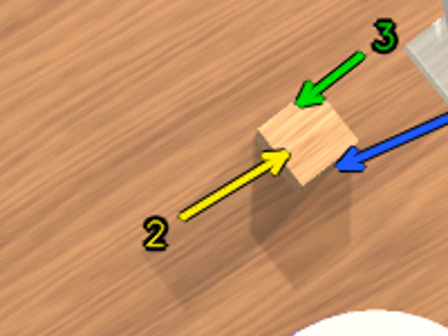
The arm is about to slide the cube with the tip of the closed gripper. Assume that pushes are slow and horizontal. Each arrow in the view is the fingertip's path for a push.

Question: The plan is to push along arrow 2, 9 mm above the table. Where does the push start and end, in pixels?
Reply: From (182, 216) to (284, 154)

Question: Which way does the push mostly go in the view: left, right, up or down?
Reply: right

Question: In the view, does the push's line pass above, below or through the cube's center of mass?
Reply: Through it

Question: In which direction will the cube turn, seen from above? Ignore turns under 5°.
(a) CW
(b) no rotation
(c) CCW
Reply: b
